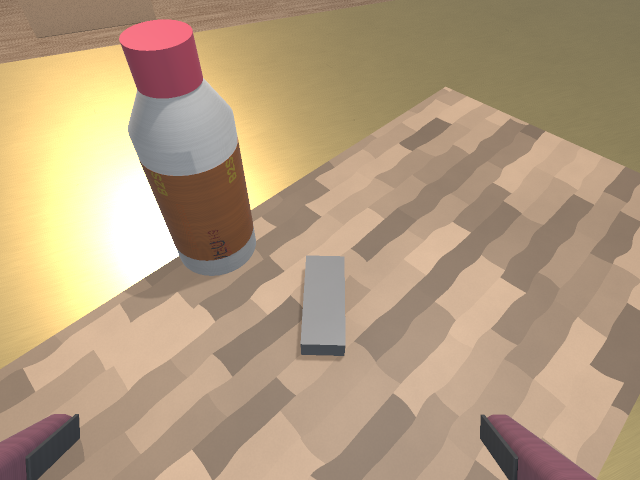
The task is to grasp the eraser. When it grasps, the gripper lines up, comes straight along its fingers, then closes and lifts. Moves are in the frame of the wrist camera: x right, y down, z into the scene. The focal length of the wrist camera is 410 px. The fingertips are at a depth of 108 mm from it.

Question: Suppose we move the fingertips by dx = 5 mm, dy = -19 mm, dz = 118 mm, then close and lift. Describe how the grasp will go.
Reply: It's held firmly, and lifts cleanly.

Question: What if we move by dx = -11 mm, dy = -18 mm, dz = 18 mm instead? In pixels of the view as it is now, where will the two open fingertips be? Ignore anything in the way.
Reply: [78, 341] and [420, 341]

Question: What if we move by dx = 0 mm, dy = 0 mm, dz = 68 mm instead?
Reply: [173, 353] and [418, 354]
